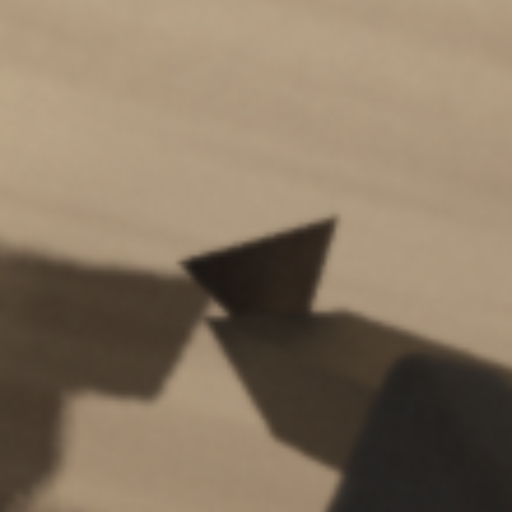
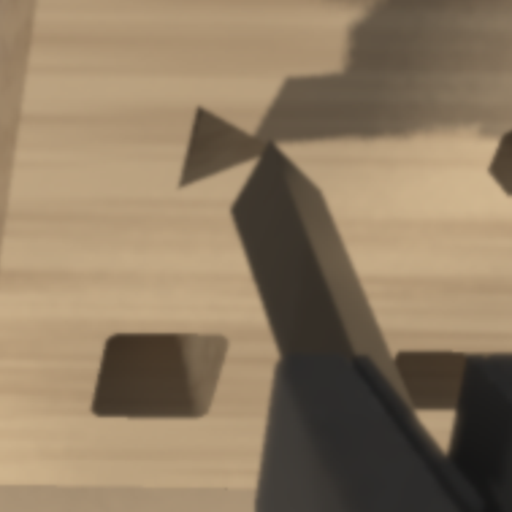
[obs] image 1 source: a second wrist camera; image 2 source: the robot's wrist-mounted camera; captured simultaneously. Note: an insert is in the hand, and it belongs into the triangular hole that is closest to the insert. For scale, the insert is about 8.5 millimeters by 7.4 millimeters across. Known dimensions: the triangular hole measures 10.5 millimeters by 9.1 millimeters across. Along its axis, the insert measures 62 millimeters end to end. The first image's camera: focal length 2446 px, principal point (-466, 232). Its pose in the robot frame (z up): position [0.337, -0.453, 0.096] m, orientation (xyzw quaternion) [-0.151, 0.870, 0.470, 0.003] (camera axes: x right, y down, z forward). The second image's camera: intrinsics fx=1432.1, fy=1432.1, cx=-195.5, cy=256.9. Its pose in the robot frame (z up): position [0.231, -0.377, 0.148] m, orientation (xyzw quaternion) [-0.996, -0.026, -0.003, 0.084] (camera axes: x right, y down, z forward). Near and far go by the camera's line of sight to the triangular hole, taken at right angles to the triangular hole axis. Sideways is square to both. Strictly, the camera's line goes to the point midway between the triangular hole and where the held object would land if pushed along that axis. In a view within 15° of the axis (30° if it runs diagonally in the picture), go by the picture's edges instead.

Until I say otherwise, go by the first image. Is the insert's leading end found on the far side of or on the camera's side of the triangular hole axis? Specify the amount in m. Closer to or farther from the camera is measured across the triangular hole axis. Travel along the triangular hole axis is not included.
0.0021 m to the camera's side
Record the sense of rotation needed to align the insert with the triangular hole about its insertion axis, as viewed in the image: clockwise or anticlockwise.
anticlockwise
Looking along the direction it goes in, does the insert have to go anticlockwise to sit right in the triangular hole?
Yes
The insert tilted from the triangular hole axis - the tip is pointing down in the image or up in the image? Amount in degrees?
0 degrees
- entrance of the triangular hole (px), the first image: (269, 285)
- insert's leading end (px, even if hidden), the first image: (270, 354)
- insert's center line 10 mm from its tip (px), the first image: (341, 384)
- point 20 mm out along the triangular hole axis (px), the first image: (411, 335)
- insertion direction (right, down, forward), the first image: [-0.08, -0.11, 0.99]
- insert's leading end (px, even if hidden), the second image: (272, 176)
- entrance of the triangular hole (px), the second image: (217, 148)
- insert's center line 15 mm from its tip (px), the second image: (313, 284)
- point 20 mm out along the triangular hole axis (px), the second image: (264, 282)
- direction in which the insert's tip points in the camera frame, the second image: [0.01, -0.66, 0.75]
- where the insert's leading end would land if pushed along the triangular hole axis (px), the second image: (250, 120)
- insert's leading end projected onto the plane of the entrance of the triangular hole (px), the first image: (215, 330)
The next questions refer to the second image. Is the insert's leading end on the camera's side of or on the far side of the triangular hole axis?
camera's side
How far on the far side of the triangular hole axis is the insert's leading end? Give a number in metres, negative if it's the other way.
-0.0020
